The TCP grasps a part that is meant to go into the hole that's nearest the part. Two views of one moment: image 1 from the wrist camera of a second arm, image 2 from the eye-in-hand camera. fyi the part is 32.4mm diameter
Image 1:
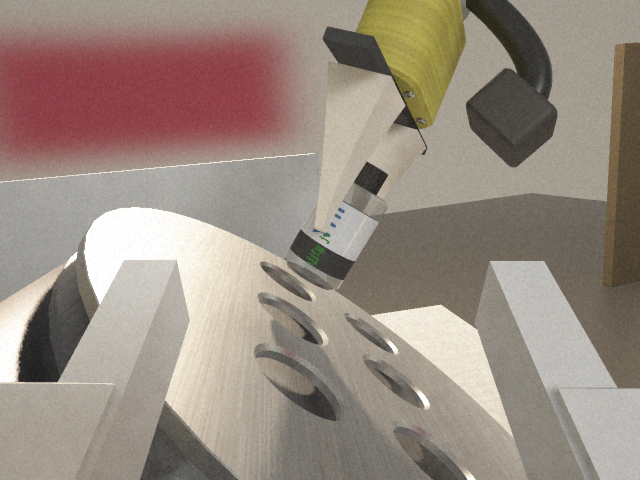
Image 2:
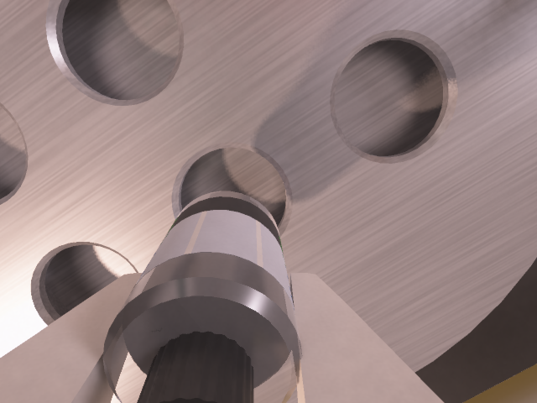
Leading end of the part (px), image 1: [309, 275]
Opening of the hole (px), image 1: [293, 318]
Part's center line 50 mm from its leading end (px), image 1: [359, 192]
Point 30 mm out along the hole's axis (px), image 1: [326, 271]
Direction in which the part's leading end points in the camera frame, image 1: [-0.51, 0.85, 0.12]
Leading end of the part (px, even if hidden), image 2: [226, 240]
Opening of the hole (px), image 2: [232, 203]
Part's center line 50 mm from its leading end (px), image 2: [204, 361]
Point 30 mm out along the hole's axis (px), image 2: [223, 229]
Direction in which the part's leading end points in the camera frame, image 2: [-0.05, -0.29, 0.95]
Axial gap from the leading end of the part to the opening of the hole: 22.5 mm
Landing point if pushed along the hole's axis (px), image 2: [232, 219]
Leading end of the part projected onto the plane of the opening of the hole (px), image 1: [285, 310]
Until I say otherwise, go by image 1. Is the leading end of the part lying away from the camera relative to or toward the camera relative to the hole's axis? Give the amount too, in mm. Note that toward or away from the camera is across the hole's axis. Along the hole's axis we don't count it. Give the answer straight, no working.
Away, 2.2 mm
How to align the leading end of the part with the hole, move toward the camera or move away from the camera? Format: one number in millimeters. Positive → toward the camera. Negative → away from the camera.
+2.2
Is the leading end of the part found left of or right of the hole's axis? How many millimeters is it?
Left, 5.6 mm
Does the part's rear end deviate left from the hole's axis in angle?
Yes
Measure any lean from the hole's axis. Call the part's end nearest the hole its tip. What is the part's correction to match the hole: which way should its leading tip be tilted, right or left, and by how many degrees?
Left, 4 degrees
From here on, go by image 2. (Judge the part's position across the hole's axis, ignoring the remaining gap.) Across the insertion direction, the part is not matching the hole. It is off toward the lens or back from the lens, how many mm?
Back from the lens, 5.8 mm.
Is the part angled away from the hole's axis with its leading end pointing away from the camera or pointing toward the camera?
Toward
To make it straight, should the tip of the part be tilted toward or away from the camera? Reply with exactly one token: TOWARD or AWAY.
AWAY
